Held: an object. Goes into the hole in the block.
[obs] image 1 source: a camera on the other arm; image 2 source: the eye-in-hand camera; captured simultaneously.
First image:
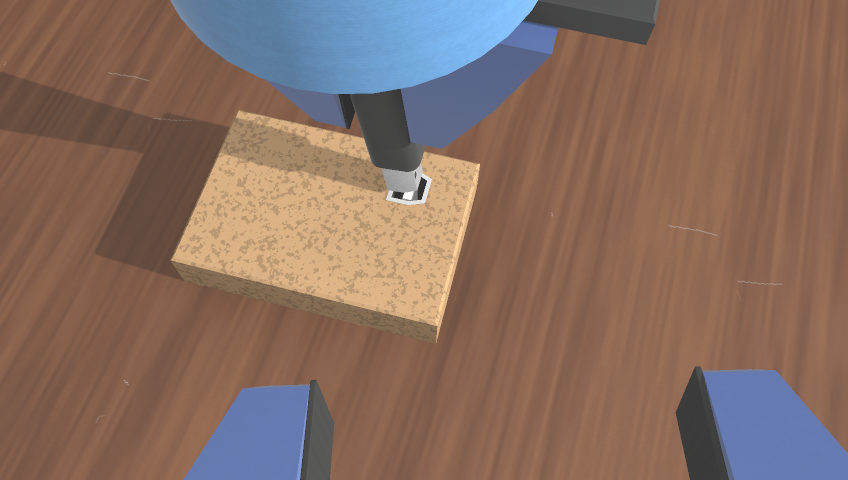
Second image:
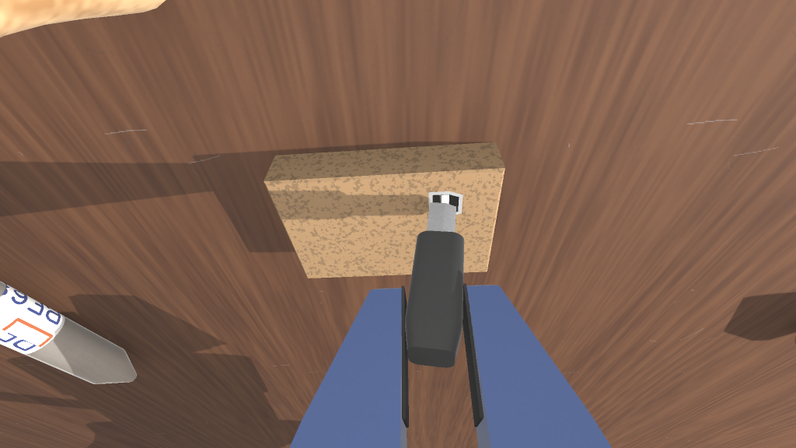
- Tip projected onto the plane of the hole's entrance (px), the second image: (442, 205)
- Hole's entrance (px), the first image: (410, 186)
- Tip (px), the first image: (406, 179)
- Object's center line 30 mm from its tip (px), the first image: (386, 104)
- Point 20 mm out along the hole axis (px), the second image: (452, 258)
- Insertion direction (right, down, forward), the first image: [-0.01, 0.44, 0.90]
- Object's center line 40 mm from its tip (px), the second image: (431, 346)
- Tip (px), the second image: (443, 212)
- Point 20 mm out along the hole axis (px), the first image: (409, 142)
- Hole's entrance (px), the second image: (445, 204)
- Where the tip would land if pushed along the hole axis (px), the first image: (406, 186)
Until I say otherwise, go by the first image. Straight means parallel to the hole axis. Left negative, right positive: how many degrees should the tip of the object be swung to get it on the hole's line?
-8°
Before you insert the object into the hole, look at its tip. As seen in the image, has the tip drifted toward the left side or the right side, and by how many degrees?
The right side, 8 degrees
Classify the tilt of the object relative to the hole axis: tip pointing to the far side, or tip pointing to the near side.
Near side
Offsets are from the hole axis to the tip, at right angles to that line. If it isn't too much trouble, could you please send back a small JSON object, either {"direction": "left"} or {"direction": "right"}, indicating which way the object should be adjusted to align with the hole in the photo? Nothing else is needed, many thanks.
{"direction": "right"}
